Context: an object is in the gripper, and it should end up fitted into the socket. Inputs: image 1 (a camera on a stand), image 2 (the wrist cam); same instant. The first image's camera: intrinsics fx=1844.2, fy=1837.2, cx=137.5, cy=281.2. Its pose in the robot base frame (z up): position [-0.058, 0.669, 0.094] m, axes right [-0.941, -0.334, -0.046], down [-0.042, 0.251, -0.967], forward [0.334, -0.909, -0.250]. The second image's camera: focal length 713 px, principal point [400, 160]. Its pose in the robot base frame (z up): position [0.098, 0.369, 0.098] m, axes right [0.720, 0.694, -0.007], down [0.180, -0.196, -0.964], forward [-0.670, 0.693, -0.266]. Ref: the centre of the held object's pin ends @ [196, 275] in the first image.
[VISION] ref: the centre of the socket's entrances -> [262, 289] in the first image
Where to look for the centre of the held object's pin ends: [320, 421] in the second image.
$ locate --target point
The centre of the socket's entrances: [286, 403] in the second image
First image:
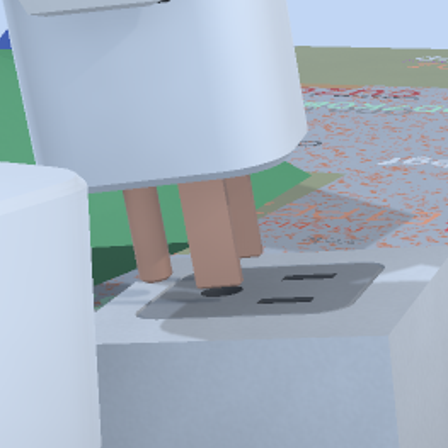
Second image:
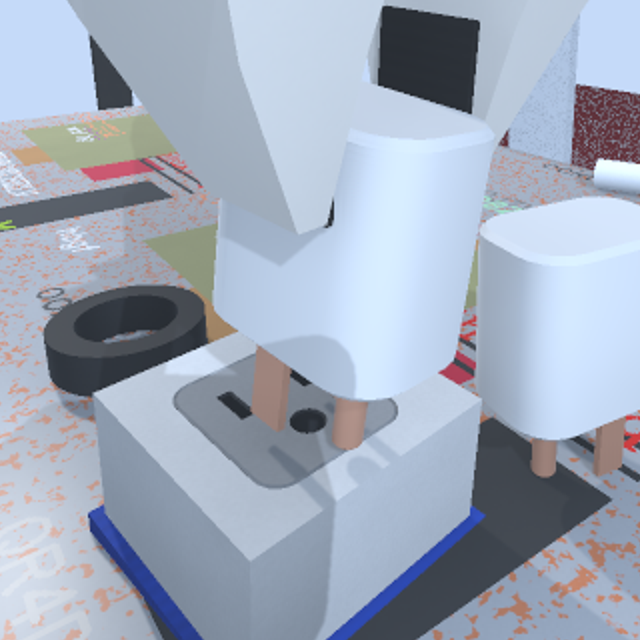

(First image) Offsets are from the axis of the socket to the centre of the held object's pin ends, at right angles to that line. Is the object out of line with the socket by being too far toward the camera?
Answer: No

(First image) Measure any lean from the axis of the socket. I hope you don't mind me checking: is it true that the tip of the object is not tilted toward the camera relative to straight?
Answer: Yes

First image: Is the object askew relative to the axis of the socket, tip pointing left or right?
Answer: Right

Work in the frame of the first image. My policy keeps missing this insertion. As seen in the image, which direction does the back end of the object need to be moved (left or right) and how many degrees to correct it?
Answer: Right, 3 degrees
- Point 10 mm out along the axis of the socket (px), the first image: [254, 220]
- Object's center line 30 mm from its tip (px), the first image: [157, 68]
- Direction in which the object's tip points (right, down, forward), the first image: [0.18, 0.94, 0.28]
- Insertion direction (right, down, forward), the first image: [0.13, 0.97, 0.22]
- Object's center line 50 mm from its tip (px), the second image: [358, 112]
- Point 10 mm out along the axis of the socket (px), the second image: [286, 351]
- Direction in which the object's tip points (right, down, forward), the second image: [-0.13, 0.95, 0.29]
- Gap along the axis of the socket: 2 mm
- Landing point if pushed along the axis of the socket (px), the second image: [320, 434]
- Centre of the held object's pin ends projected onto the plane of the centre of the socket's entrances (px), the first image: [198, 291]

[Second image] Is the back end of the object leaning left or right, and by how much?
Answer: Right, 5°

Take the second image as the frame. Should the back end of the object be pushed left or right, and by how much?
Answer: Left, 5°
